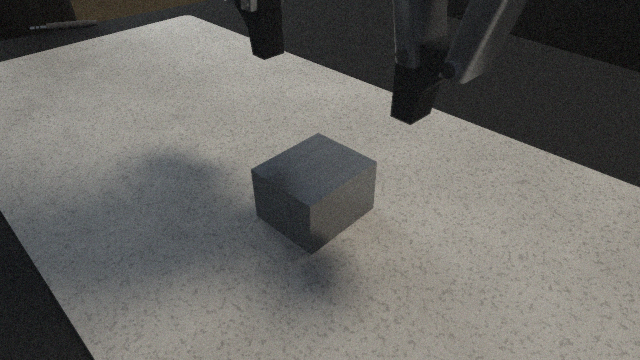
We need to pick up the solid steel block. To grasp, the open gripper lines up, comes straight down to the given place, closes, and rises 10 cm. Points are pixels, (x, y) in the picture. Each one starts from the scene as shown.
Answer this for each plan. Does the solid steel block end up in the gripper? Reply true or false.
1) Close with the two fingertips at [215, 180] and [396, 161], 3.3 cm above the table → false
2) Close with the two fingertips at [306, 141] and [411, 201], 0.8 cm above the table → false
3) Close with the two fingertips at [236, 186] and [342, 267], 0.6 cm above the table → true
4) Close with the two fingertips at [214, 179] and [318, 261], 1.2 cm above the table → false
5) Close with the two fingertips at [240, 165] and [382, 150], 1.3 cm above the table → false
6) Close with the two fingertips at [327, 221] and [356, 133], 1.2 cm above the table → false
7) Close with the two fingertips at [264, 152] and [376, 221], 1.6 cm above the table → true
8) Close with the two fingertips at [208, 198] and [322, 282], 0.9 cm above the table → false
